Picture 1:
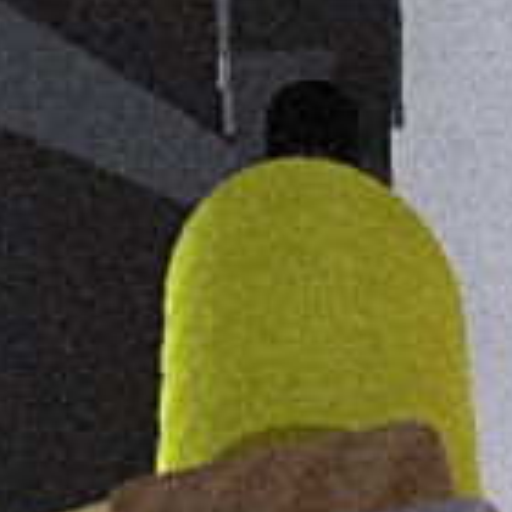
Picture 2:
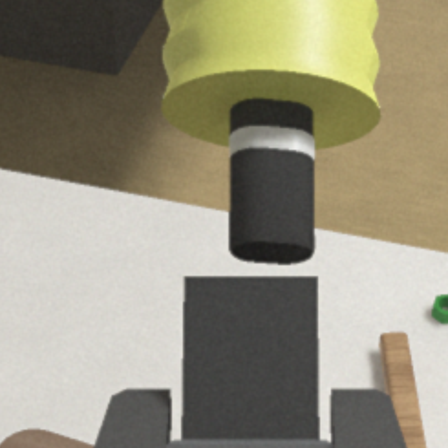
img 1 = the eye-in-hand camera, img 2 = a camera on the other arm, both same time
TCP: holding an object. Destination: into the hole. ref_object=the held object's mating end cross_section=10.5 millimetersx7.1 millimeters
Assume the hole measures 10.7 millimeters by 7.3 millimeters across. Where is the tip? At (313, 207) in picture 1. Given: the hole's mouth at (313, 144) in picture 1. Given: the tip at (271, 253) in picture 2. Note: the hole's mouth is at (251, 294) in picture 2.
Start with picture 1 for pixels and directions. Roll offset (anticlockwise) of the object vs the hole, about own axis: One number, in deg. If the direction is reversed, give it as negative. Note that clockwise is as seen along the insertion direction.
11

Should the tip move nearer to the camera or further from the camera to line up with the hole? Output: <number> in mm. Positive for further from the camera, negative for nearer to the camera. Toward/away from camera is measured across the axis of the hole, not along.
-2

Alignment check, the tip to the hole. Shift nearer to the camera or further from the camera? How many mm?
2 mm nearer

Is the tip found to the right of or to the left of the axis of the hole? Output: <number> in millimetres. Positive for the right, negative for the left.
0

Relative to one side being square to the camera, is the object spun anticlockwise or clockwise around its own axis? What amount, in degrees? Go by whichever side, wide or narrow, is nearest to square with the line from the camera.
12° anticlockwise

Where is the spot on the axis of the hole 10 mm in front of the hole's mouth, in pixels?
(314, 207)

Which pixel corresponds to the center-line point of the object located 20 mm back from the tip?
(317, 342)

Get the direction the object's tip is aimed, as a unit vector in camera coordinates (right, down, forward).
[-0.02, -0.67, 0.74]

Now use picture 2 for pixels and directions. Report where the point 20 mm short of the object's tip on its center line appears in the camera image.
(271, 103)

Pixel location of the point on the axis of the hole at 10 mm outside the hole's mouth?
(251, 217)

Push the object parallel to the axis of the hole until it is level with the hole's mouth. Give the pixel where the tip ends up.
(272, 294)

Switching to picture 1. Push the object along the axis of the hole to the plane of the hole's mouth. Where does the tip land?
(312, 174)
